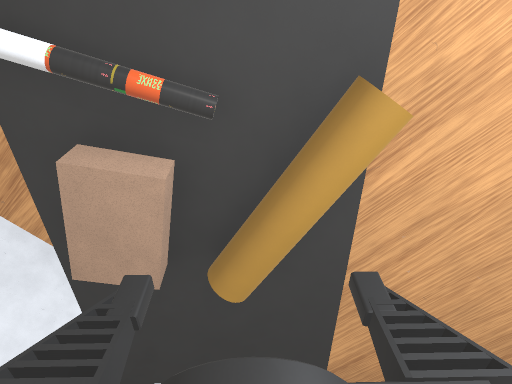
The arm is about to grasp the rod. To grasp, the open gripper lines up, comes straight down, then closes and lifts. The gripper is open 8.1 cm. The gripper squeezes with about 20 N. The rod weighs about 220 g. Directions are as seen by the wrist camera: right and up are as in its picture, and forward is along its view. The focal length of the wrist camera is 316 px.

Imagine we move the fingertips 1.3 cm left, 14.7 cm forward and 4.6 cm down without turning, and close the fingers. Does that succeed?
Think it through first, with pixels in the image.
Open fingertips: (192, 286) and (284, 284)
Their height above the table: 1.7 cm
Way in: clear.
The fingers overlap it by 1.9 cm from their tips.
They only catch its edge, so the first finger pushes it aside.
Answer: No.

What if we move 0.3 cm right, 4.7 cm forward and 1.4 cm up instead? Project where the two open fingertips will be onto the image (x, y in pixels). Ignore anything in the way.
(185, 232) and (329, 230)

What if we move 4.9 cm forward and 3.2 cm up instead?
(181, 201) and (323, 199)
